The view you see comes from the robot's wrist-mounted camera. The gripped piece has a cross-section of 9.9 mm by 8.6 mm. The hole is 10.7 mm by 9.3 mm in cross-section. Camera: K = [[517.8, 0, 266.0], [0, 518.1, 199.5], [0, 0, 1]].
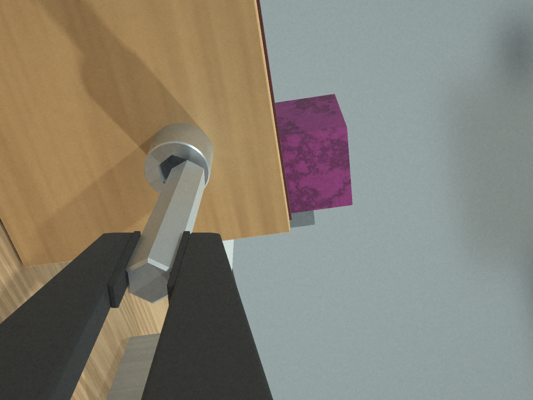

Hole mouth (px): (176, 172)
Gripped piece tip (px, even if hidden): (188, 176)
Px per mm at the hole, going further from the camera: 3.2
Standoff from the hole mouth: 2.5 mm
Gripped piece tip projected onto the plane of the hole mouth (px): (189, 171)

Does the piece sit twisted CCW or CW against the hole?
It sits twisted 9° CW.

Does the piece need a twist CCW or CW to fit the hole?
It needs a 9° twist CCW.

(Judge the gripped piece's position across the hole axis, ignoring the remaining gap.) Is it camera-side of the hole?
Yes.

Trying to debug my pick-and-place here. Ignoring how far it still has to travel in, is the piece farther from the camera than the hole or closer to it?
Closer

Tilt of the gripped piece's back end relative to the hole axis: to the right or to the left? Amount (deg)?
3 degrees left

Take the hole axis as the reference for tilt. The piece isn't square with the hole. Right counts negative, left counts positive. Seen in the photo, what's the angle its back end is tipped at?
3°

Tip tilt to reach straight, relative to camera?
6° toward the camera.
